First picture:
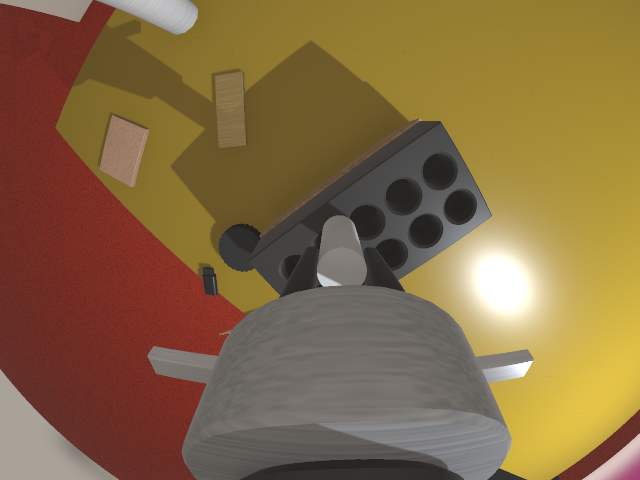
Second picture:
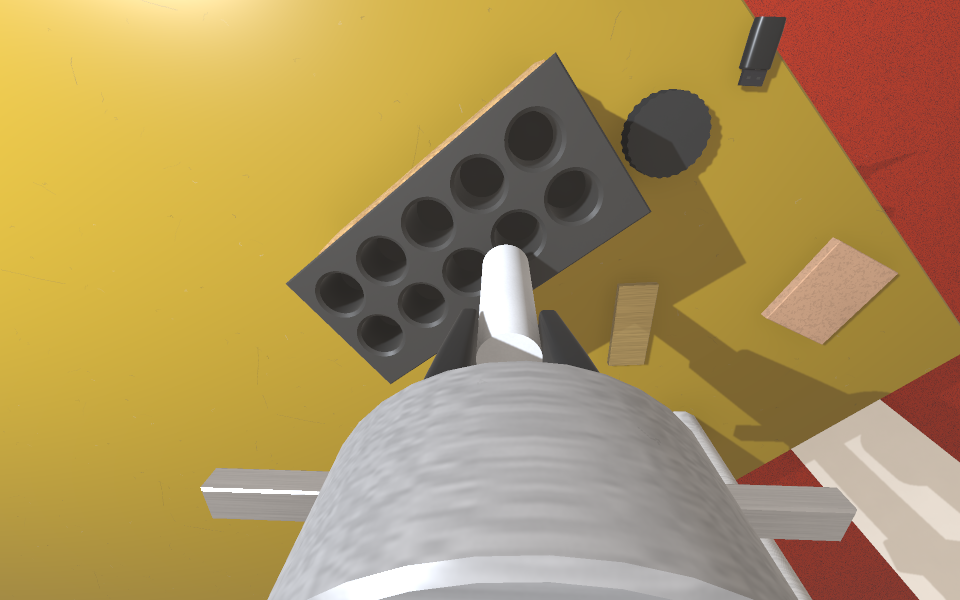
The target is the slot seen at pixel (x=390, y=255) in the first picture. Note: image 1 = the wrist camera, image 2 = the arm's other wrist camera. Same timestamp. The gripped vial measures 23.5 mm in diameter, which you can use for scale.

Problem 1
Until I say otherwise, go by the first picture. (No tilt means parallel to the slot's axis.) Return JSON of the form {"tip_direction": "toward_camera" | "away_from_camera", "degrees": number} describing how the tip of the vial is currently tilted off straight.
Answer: {"tip_direction": "away_from_camera", "degrees": 6}

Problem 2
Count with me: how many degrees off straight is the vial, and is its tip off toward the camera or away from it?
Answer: 6 degrees, away from the camera.

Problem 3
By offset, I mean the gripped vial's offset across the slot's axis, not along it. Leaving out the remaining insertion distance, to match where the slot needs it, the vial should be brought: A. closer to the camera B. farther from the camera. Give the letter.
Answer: B
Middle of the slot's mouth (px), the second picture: (428, 225)

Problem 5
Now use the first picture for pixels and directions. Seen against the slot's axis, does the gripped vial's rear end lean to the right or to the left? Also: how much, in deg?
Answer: 2° right

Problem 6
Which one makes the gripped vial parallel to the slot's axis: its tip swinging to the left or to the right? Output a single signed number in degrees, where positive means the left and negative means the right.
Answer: -2

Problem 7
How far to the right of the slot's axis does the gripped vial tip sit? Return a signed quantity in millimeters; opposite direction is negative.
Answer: -31.8

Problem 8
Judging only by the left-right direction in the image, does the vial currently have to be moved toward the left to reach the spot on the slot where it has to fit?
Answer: No
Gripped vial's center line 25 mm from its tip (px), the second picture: (506, 289)
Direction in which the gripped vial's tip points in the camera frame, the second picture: [0.04, -0.52, 0.85]
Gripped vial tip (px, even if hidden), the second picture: (505, 265)
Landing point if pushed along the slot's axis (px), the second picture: (505, 262)
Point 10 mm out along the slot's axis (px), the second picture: (425, 230)
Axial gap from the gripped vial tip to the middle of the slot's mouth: 3.1 mm
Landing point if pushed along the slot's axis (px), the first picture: (339, 229)
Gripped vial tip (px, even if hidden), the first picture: (339, 231)
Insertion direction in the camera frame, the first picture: [0.04, -0.38, 0.92]
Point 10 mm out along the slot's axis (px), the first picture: (392, 261)
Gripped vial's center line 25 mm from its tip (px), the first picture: (339, 241)
